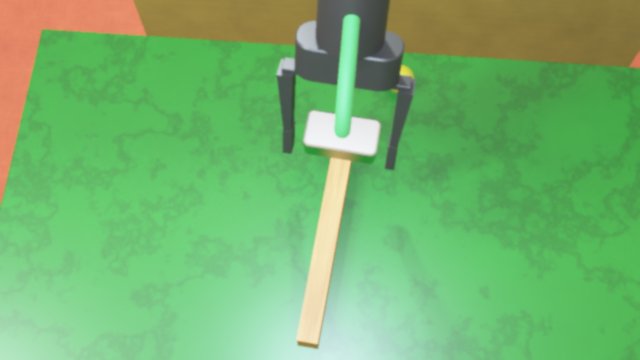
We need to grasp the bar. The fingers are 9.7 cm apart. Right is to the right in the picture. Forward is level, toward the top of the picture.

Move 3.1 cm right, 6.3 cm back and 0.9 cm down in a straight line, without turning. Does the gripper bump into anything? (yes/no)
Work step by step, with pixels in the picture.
Path of the gripper's tip: [339, 155] to [369, 216]
Height above the table: 4.8 cm to 3.9 cm
Nothing is in the way.
Answer: no
